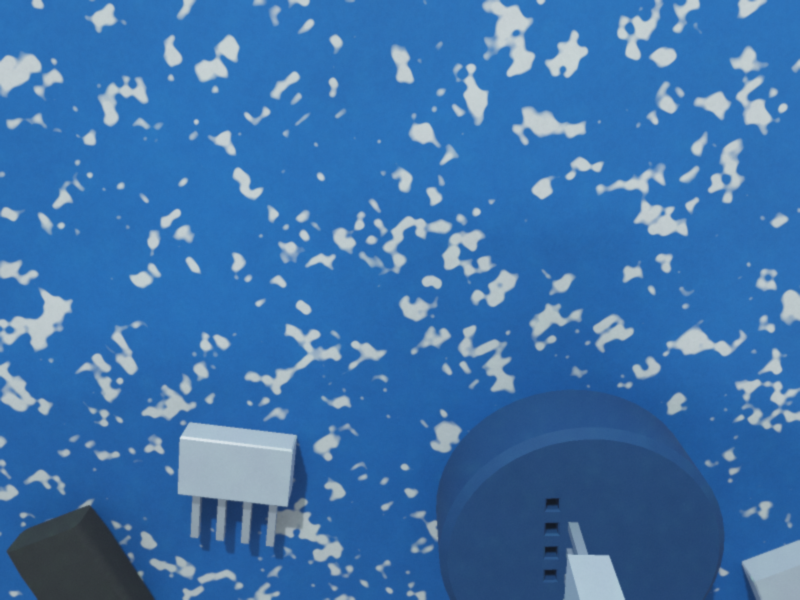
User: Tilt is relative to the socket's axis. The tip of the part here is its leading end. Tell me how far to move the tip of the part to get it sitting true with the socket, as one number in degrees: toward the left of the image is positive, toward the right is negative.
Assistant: 2°
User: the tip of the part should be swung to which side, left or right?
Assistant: left
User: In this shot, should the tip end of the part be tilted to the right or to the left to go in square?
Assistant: It should be tilted to the left.
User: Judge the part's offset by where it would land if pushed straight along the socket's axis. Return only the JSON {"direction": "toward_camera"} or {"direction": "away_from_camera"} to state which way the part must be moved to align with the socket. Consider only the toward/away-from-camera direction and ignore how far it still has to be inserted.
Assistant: {"direction": "away_from_camera"}
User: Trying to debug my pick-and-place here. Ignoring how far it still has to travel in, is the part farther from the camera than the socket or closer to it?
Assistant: Closer
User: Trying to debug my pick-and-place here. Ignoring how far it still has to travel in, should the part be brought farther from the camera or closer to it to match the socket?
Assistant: Farther
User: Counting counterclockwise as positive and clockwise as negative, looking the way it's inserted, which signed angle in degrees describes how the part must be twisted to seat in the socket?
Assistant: 2°
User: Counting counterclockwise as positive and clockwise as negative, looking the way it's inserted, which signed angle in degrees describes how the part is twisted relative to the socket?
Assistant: -2°
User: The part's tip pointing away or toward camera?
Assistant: away
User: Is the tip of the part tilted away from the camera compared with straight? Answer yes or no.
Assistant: yes
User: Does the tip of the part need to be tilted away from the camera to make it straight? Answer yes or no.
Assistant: no
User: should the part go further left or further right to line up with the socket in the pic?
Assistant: further left
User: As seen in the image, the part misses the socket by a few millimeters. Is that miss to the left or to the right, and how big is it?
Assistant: To the right, 1.8 mm
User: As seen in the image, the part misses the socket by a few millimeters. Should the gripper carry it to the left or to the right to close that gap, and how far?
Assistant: To the left, 1.8 mm
